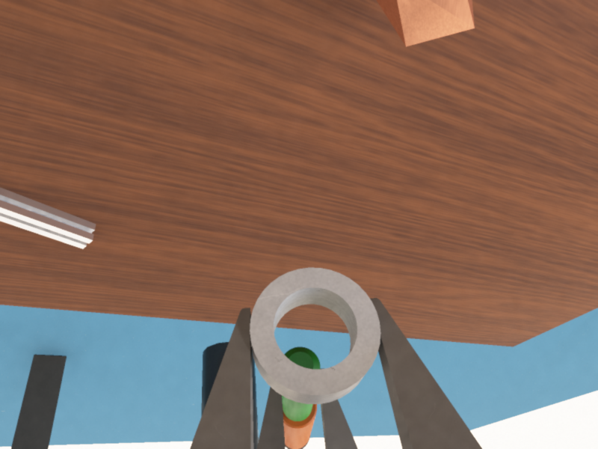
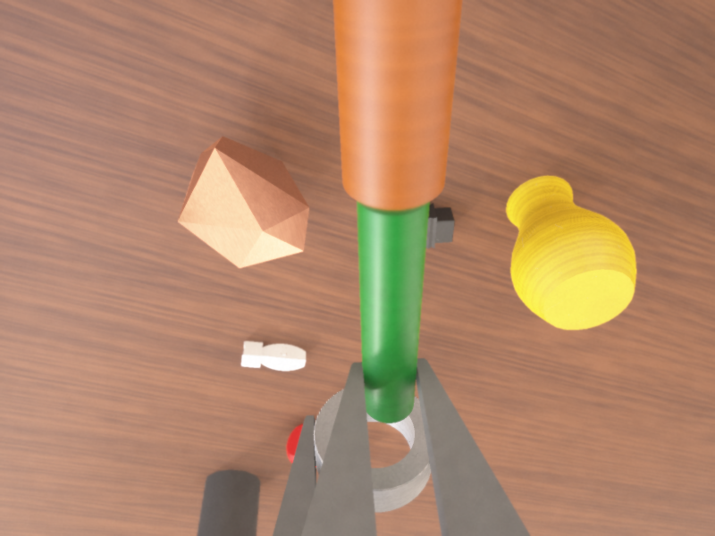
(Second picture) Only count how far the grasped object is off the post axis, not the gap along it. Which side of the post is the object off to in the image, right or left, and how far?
Left, 3.1 mm
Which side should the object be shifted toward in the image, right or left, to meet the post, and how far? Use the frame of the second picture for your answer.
Right, 3.1 mm
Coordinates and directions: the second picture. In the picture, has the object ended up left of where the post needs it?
Yes
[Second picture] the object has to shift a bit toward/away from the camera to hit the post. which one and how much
toward, 1.9 mm
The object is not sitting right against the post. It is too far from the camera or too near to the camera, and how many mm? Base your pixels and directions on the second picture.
Too far from the camera, by 1.9 mm.
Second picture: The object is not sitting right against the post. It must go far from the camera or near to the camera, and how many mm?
Near to the camera, by 1.9 mm.
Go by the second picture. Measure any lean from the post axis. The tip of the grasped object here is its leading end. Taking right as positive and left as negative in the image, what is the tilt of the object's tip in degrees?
2°
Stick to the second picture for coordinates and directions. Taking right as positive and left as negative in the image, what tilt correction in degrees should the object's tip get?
-2°
